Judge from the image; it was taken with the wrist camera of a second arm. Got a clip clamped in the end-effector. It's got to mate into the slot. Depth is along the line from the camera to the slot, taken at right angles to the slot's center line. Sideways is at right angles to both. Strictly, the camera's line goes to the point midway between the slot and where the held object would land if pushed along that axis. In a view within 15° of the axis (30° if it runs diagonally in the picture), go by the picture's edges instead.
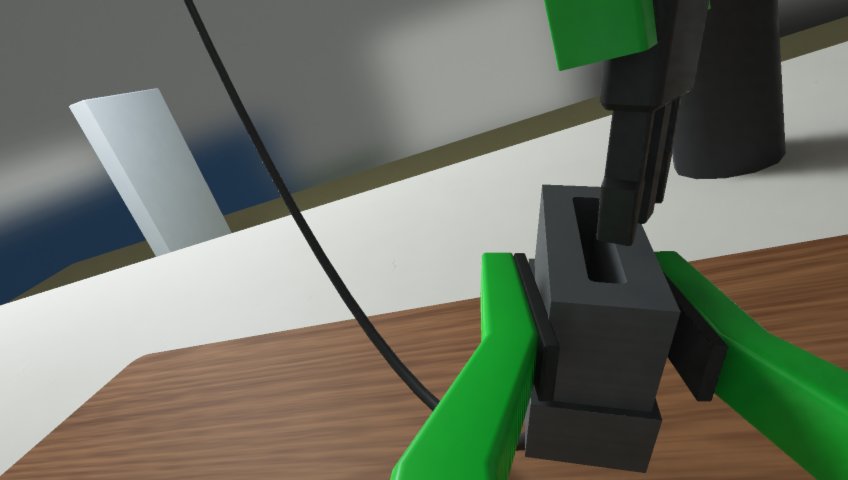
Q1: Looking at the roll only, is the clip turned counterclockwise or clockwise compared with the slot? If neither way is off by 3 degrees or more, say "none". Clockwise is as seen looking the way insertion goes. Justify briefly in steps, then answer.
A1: Across its leading end, its midline runs from (617, 215) to (649, 220)
Matched to the slot, that would run from (617, 217) to (649, 218)
So it's rolled about 23° clockwise
Answer: clockwise

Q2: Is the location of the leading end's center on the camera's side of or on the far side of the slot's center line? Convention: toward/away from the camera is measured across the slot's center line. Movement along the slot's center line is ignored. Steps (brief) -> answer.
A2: Leading end at (633, 217), slot at (595, 233)
Gap along the axis ≈ 5.0 mm
Pushed straight in, it lands at (628, 240)
Its miss has a component of 1.9 px towards the camera
Scale that way ≈ 2.42 px/mm
Offset = 1.9 / 2.42 = 0.8 mm
Answer: camera's side

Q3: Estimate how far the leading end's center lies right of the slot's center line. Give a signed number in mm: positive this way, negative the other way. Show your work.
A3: Leading end at (633, 217), slot at (595, 233)
Gap along the axis ≈ 5.0 mm
Pushed straight in, it lands at (628, 240)
Its miss has a component of 33.8 px right
Scale that way ≈ 5.51 px/mm
Offset = 33.8 / 5.51 = 6.1 mm
Answer: 6.1

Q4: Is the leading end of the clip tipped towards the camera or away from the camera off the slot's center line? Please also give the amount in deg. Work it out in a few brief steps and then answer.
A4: If it were straight, the clip would be seen about 65° from end-on
It's seen about 72° from end-on
Its back end leans 72 - 65 = 7° away from the camera, so its leading end points towards the camera
Answer: 7 degrees towards

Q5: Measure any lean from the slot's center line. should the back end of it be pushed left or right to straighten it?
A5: right

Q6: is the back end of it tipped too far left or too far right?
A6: left

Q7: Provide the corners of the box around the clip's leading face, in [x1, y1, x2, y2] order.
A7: [595, 196, 663, 246]

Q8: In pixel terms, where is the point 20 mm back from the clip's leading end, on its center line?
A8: (650, 107)

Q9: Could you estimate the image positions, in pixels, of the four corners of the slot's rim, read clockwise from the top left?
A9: (571, 196), (600, 198), (628, 284), (588, 281)

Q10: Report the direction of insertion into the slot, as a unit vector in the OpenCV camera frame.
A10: [0.03, 0.87, 0.50]

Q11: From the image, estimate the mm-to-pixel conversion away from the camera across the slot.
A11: 2.4

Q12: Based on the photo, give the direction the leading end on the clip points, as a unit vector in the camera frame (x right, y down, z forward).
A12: [0.01, 0.93, 0.37]

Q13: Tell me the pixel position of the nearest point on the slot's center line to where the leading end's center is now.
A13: (599, 211)
